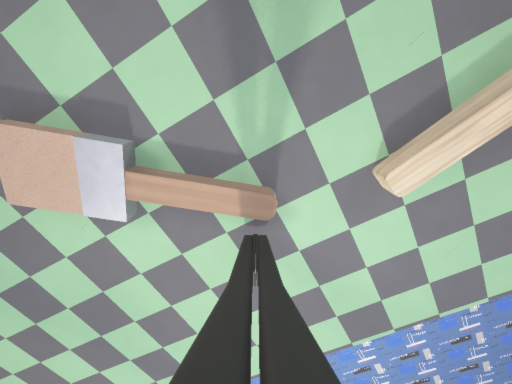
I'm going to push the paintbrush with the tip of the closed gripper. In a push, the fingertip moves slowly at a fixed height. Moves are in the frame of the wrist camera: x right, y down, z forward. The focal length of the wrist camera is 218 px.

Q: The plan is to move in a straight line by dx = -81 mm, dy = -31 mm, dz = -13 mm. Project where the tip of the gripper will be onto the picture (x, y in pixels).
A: [124, 195]

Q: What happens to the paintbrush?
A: It slides along with almost no turn.
